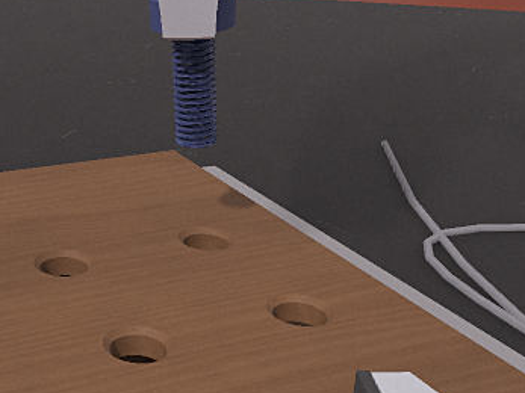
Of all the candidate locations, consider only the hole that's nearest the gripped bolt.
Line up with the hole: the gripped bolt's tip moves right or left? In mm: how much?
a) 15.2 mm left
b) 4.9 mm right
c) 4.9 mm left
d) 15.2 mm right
b
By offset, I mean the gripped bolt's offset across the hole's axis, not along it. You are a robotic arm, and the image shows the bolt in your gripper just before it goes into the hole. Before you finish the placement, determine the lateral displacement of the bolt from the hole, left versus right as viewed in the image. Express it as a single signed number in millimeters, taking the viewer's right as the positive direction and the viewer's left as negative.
-4.9 mm
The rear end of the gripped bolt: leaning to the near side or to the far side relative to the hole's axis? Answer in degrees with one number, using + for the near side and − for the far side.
2
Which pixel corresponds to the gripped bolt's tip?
(196, 141)
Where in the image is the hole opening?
(206, 238)
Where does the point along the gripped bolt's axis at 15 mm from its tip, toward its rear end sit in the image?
(194, 90)
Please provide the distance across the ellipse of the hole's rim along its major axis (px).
46
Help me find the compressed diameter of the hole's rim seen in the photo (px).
19
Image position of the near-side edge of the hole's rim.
(206, 248)
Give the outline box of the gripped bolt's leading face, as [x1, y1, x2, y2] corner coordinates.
[175, 134, 216, 148]
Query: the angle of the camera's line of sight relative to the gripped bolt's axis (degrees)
69
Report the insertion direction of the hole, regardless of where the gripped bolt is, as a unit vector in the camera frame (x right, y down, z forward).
[-0.01, 0.94, 0.34]
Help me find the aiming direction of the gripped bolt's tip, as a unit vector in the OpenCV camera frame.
[0.08, 0.93, 0.36]
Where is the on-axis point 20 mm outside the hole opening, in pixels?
(211, 174)
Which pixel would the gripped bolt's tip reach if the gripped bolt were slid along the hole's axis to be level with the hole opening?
(189, 237)
